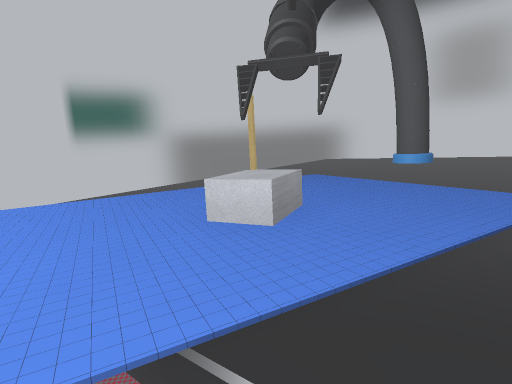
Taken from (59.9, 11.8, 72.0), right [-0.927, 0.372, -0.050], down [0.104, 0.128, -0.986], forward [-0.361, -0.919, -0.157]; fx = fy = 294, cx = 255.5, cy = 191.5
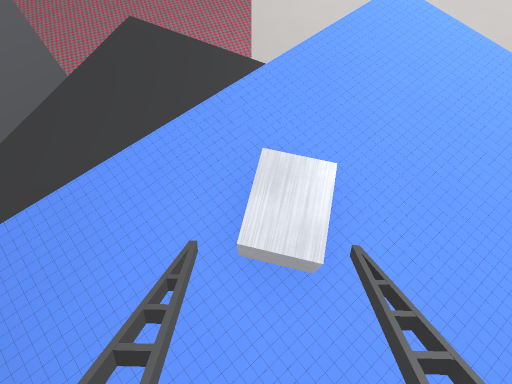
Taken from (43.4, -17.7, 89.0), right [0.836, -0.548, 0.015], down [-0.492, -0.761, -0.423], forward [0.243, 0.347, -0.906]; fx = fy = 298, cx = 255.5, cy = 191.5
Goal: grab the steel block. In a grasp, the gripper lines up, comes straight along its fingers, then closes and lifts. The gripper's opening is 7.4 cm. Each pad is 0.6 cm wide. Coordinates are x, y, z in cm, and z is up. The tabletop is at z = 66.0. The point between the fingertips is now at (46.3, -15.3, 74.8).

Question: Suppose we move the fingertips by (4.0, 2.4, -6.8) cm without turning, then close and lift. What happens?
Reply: A finger hits the steel block on the way in.
